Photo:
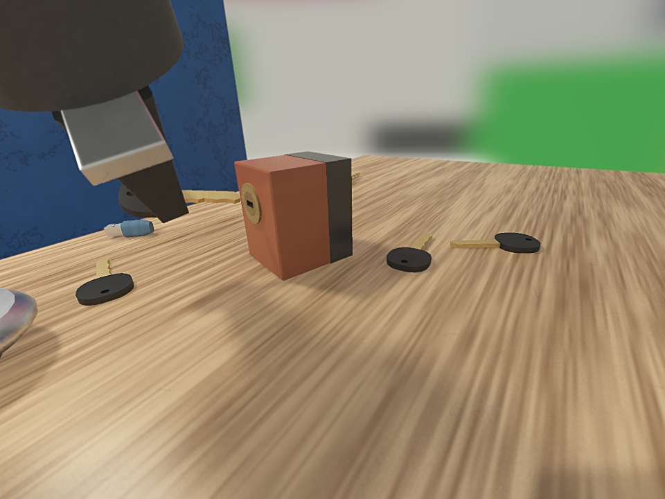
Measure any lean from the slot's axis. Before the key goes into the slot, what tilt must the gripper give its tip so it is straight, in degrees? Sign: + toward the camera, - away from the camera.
-14°
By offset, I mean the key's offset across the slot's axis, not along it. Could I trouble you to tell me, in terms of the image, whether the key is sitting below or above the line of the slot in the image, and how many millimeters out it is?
Above, 3.9 mm
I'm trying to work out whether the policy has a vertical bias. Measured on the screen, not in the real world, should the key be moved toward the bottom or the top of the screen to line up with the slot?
Bottom
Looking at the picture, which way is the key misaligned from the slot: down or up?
Up
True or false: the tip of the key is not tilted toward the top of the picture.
True
